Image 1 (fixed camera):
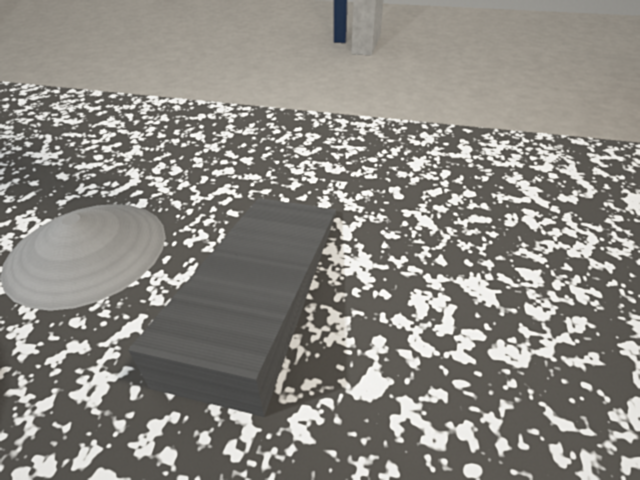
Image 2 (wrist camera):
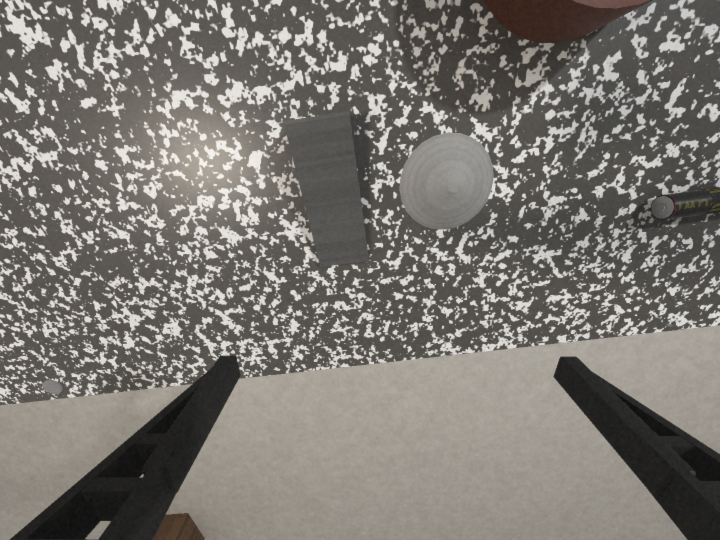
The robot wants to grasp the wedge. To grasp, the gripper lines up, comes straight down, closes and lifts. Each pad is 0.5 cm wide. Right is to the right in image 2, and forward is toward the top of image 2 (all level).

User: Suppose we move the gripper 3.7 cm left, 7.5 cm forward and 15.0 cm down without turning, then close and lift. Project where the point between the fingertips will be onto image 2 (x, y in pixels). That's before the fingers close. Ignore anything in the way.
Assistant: (323, 124)

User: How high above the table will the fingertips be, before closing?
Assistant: 0.5 cm

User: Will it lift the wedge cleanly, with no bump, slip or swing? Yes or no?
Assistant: Yes
